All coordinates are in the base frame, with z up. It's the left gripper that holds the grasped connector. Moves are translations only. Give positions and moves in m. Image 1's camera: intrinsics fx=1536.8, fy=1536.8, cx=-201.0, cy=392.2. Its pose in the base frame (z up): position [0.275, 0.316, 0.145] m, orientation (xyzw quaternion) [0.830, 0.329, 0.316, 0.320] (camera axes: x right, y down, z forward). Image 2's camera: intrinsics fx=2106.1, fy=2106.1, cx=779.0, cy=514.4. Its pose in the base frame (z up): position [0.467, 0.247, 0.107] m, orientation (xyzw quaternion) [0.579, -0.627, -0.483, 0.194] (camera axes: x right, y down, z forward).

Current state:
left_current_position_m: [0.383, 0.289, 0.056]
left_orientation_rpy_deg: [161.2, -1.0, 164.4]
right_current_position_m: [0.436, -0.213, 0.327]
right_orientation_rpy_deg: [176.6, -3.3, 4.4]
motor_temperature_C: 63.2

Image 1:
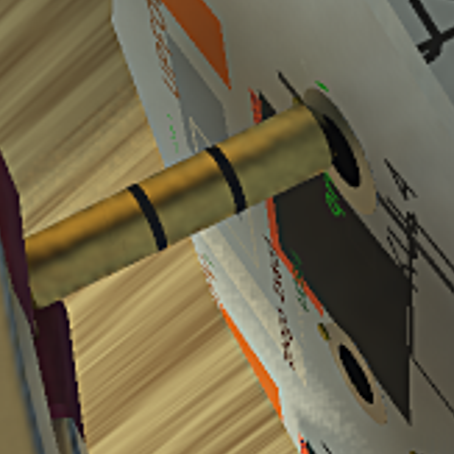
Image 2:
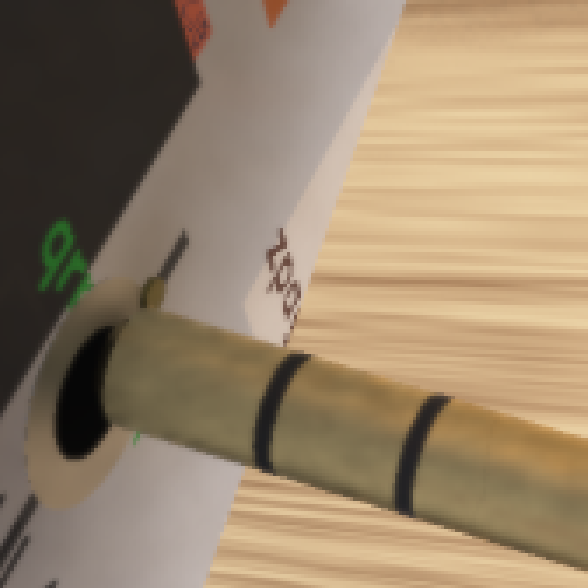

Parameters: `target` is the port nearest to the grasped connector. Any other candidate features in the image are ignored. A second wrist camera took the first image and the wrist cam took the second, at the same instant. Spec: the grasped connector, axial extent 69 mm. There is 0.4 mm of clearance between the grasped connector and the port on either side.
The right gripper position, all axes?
[0.436, -0.213, 0.327]
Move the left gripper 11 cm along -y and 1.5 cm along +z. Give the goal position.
[0.383, 0.179, 0.071]
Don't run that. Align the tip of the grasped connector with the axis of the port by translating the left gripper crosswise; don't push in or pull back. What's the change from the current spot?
[0.000, 0.000, 0.002]
